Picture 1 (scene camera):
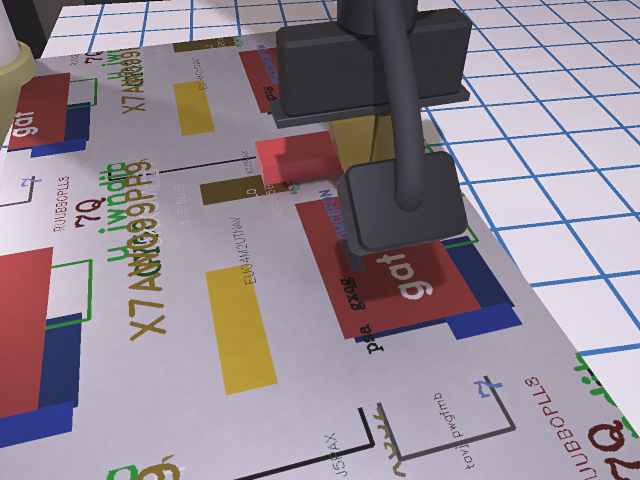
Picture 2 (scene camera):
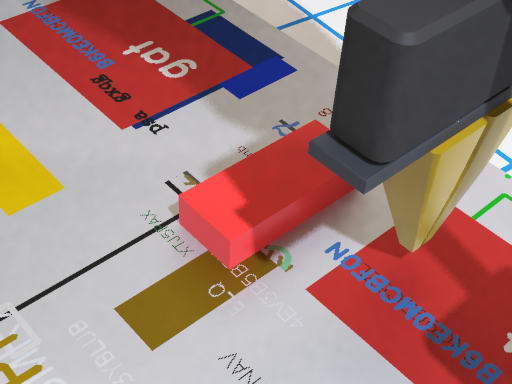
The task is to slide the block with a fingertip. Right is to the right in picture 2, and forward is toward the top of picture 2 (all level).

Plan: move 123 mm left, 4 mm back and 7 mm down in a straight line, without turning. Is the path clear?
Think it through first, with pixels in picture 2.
Path of the gripper's tip: (414, 242) to (118, 250)
Height above the table: 9 mm to 2 mm
After 60 mm, a finger hits the block at (246, 230).
Answer: No
